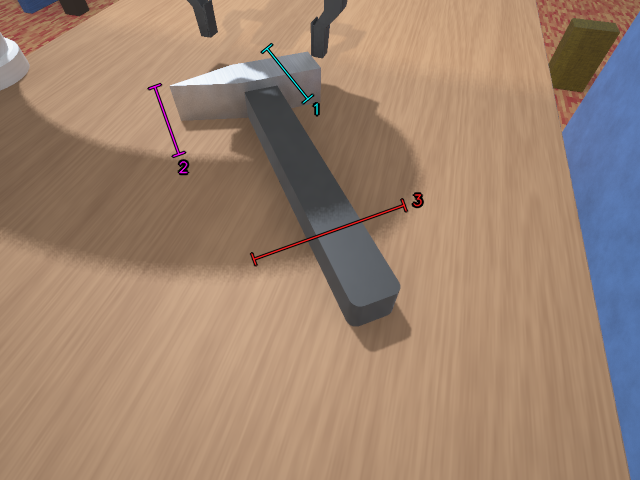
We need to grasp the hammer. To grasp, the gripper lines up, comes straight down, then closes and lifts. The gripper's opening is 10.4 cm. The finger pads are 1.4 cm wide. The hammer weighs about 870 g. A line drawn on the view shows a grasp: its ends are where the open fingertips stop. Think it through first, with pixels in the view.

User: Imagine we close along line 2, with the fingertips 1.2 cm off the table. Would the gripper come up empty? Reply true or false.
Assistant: Open fingertips: [154, 86] and [178, 154]
Way in: clear.
Between the pads: nothing. They close 0.4 cm to the side of it.
Answer: true
